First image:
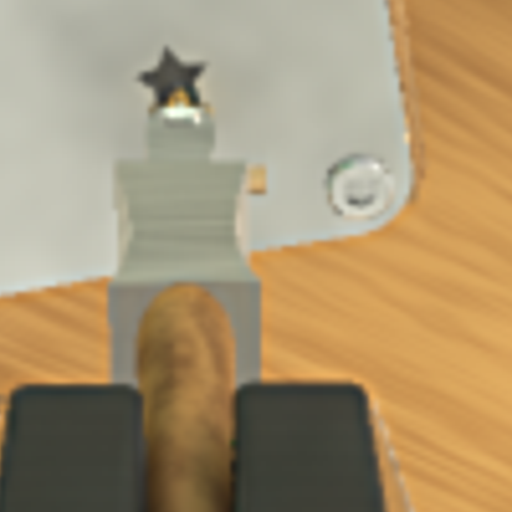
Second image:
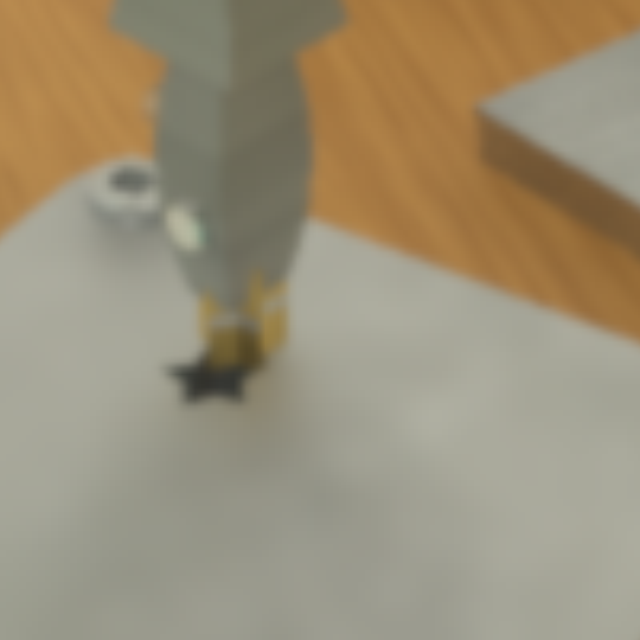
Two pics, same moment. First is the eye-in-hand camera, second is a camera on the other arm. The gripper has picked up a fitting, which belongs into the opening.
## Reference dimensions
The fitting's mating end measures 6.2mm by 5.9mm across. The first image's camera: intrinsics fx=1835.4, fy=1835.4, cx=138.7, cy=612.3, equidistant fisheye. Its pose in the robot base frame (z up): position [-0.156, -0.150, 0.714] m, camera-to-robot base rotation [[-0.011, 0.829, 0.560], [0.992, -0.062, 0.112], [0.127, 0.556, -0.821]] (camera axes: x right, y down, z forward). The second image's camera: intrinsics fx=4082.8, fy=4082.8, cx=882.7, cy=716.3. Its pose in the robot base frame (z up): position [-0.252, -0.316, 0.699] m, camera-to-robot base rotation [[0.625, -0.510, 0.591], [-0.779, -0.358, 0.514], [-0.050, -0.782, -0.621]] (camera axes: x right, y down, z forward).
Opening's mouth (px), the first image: (173, 81)
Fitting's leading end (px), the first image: (179, 115)
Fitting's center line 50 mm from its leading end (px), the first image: (185, 346)
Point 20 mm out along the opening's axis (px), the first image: (172, 155)
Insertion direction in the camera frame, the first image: [0.02, -0.59, 0.81]
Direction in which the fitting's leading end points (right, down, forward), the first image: [0.01, -0.58, 0.81]
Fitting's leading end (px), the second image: (241, 349)
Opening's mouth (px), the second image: (212, 377)
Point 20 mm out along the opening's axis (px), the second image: (205, 138)
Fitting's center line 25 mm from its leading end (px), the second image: (229, 47)
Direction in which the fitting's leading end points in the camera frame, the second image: [-0.07, 0.74, 0.67]
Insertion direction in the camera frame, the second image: [-0.09, 0.74, 0.67]
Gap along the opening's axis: 0.2 mm
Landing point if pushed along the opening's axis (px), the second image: (241, 351)
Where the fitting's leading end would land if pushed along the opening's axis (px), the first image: (179, 114)
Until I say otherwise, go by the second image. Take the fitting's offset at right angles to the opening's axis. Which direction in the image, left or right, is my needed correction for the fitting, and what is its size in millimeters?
Left, 2.1 mm
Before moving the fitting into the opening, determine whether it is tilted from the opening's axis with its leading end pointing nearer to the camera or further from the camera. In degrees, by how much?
0°
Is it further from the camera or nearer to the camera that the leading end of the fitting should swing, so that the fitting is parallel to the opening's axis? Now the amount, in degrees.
0°
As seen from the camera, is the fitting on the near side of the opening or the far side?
far
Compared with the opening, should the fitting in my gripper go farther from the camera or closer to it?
It should go closer to the camera.
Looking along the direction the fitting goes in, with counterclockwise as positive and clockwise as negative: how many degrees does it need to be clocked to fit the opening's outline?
10°
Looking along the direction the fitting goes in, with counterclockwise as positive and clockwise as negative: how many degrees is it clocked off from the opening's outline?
-10°
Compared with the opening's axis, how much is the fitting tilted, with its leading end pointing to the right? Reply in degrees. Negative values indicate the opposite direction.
1
